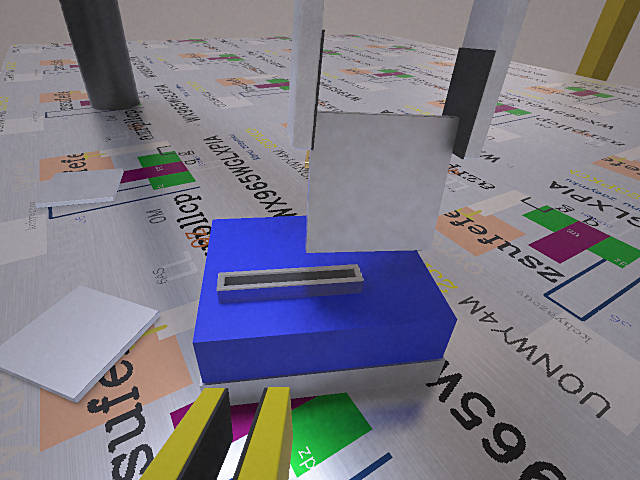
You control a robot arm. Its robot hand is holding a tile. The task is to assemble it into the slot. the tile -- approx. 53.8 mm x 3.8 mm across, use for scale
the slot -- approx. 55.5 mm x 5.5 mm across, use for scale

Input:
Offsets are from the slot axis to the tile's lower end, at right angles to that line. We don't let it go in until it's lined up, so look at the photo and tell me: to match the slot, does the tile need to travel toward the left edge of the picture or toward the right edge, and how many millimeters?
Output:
Toward the left edge, 31.9 mm
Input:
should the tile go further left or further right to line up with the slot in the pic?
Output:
further left
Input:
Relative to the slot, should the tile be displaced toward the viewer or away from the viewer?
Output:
Toward the viewer
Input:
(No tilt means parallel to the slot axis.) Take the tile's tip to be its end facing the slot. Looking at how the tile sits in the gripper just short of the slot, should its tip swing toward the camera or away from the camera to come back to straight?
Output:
Its tip should swing 9° away from the camera.
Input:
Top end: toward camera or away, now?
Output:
away
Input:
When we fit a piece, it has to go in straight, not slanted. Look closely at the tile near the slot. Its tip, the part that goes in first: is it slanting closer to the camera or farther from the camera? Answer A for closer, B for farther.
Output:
A
